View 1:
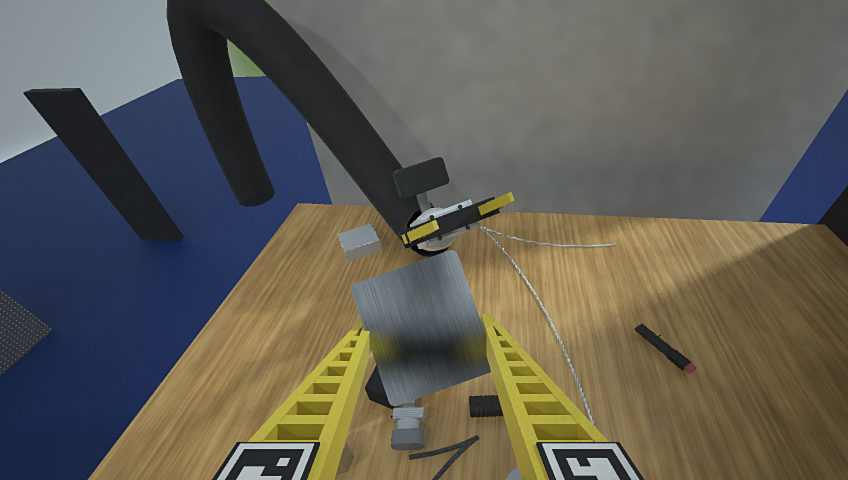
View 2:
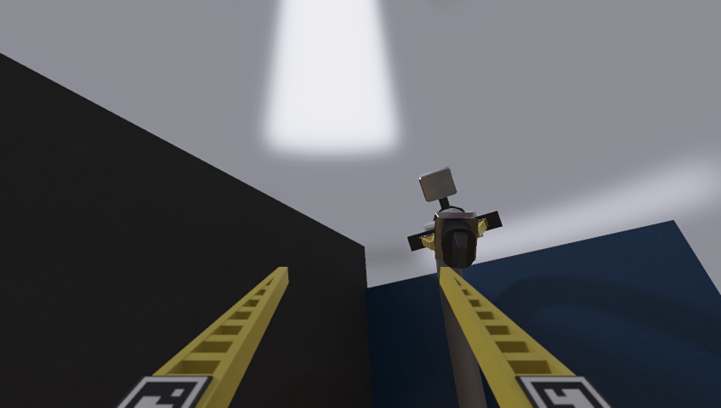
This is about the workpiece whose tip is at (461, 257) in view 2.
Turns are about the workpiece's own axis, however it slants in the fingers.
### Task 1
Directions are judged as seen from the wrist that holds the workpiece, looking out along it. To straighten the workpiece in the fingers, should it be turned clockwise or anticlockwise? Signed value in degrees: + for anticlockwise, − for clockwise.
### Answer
-19
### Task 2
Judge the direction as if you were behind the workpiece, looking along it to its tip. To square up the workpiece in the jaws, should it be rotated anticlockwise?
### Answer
no
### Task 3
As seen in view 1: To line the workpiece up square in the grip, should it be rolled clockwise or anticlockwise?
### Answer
clockwise
